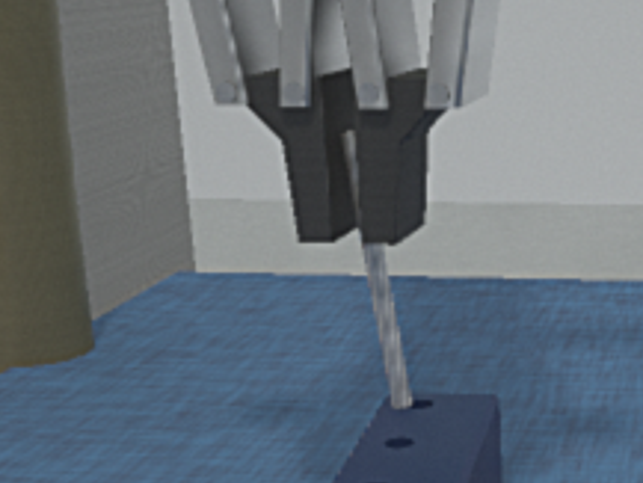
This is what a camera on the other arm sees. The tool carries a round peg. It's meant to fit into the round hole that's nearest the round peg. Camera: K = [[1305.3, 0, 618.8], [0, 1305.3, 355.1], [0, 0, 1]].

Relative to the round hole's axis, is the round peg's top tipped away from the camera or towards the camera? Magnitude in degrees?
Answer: away, 3°
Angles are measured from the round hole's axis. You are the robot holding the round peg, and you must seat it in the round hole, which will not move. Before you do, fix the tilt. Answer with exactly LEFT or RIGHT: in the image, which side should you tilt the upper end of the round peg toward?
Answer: RIGHT
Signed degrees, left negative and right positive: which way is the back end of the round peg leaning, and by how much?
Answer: -7°
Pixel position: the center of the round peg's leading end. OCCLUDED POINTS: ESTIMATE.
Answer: [402, 404]
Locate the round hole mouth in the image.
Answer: [420, 404]
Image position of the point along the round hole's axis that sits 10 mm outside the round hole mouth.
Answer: [418, 364]
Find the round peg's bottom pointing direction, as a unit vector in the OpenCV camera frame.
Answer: [0.13, 0.95, 0.28]
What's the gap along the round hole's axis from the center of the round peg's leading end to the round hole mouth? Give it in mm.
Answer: 0.5 mm
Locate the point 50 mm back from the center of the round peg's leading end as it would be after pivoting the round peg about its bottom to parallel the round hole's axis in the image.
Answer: [390, 196]
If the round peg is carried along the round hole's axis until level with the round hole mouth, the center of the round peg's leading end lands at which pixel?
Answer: [402, 406]
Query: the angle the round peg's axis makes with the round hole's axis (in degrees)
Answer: 7°
